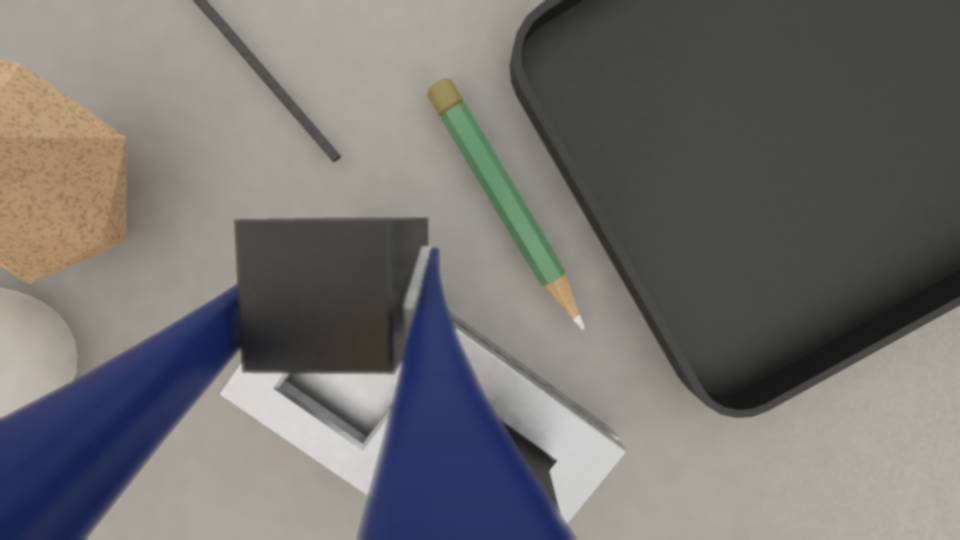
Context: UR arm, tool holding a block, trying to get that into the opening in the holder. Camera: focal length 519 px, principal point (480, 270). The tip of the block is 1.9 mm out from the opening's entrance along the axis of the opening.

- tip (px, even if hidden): (379, 267)
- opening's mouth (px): (349, 377)
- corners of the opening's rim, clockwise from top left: (335, 306), (420, 367), (361, 446), (277, 387)
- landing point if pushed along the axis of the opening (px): (381, 266)
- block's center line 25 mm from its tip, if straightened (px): (359, 279)

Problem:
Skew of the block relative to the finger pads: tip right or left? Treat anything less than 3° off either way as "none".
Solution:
none

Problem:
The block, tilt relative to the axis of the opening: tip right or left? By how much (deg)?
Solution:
1.0° right

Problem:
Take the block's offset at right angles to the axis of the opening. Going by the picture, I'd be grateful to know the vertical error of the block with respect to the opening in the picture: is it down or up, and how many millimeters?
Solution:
Up, 34 mm

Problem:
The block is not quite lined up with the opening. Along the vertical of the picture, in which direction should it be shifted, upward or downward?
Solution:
Downward
